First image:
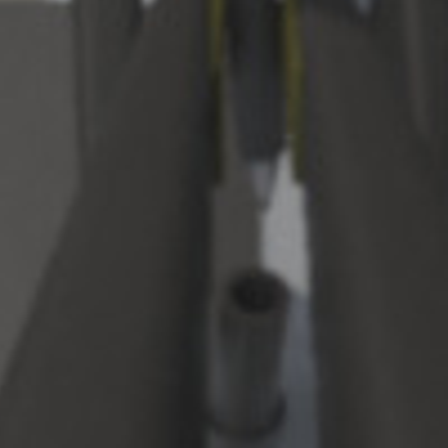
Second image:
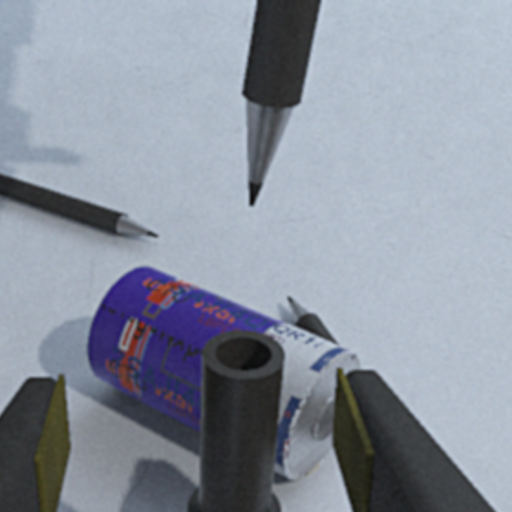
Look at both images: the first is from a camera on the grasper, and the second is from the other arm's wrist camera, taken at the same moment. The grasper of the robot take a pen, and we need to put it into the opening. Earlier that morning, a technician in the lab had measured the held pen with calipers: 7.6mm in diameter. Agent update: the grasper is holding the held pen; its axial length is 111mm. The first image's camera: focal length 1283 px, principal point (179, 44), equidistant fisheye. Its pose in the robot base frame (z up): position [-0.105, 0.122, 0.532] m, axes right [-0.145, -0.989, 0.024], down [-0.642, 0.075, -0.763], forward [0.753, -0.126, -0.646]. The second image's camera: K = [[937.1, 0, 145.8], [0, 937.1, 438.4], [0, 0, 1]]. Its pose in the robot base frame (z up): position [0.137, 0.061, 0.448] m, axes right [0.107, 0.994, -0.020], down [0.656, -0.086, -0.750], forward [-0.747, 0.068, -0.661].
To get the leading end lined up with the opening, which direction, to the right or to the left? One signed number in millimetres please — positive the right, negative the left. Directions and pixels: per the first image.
-0.2
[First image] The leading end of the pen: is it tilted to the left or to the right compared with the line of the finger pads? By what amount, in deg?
Right, 3°
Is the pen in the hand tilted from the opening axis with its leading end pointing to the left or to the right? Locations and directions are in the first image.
Right
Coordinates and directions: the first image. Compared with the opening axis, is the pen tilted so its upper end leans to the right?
No
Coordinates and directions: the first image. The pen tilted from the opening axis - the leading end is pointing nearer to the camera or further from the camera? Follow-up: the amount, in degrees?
Further, 3°
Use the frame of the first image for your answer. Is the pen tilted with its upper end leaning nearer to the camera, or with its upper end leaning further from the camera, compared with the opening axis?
Nearer
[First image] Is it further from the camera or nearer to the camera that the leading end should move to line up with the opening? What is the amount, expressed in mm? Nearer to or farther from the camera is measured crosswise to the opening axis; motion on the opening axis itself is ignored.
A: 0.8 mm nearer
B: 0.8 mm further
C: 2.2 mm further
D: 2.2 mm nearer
C
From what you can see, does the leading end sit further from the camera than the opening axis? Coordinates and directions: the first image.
No
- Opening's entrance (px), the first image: (255, 294)
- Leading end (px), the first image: (266, 211)
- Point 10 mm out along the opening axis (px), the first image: (259, 255)
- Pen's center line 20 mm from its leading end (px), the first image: (260, 119)
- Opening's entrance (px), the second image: (243, 353)
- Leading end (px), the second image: (251, 205)
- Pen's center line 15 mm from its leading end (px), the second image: (271, 94)
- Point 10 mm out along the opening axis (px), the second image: (247, 296)
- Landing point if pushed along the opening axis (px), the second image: (243, 344)
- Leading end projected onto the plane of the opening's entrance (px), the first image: (255, 304)
